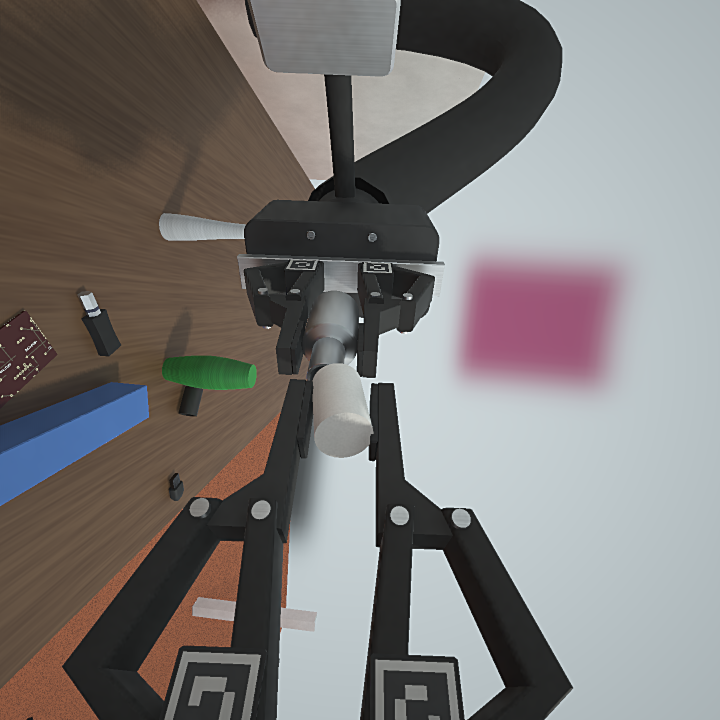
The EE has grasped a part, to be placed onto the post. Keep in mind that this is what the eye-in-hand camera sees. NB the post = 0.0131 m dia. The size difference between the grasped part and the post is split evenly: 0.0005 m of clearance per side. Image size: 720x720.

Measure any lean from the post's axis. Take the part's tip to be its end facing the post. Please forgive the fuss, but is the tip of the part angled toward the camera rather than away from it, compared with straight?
No
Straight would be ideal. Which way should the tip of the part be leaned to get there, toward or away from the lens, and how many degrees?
Toward the lens, 4.6°
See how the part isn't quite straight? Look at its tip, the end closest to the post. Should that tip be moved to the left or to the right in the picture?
Right
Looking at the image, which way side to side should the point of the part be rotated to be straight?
Right
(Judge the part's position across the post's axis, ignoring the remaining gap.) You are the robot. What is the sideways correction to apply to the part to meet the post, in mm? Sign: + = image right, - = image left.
-5 mm
